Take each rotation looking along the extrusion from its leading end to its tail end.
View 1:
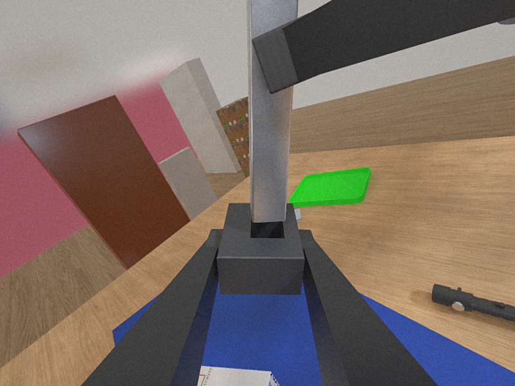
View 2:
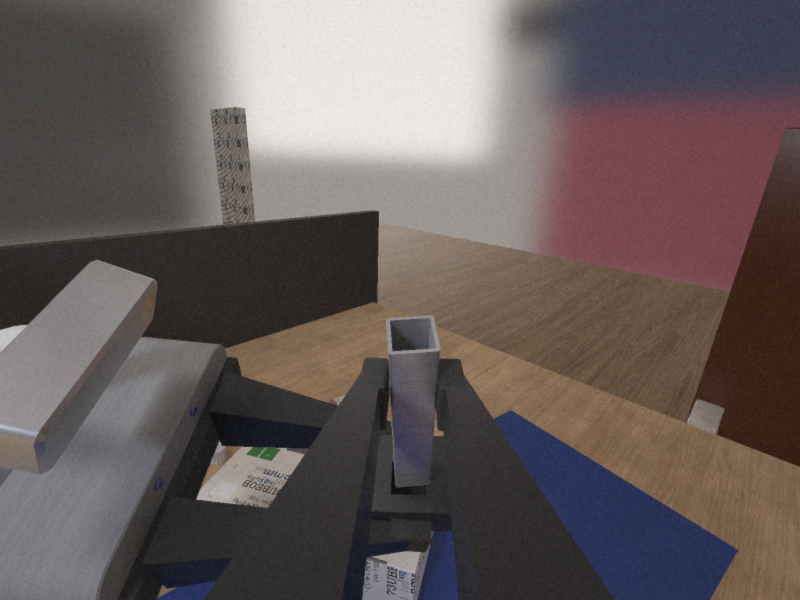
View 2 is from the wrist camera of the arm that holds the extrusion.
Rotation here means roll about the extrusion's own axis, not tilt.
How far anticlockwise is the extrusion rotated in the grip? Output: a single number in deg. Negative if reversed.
-6
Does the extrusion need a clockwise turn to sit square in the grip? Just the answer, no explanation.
no
